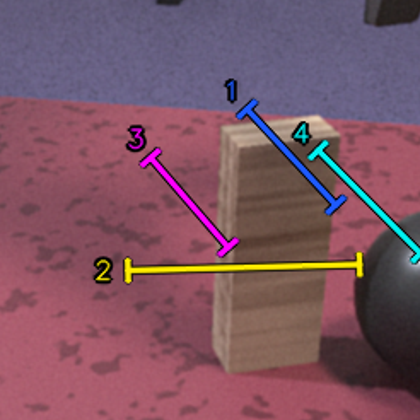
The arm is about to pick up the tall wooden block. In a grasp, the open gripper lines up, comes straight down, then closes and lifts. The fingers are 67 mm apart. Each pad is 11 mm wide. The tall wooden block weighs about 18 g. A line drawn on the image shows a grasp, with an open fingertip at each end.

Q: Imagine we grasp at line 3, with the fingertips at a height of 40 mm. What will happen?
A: A finger hits the tall wooden block on the way in.
